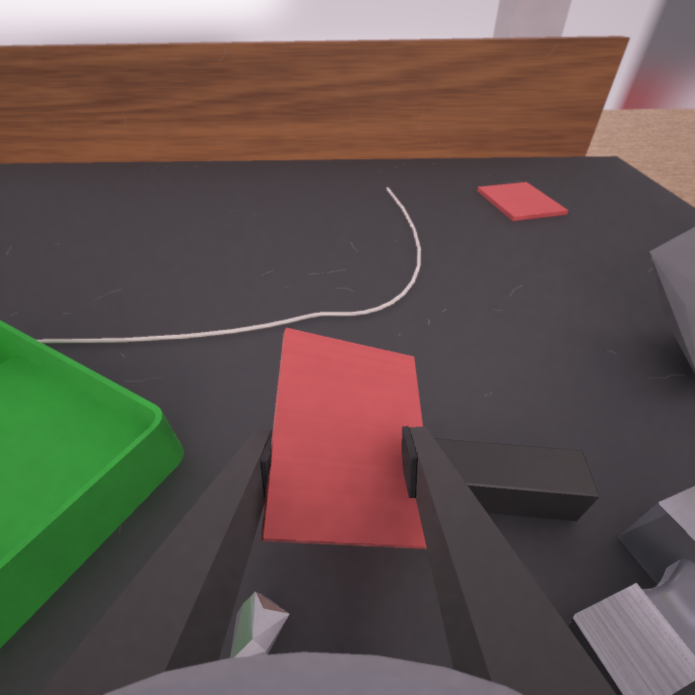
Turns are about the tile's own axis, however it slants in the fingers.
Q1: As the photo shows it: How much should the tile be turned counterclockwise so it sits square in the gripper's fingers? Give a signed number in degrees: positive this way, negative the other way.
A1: 22
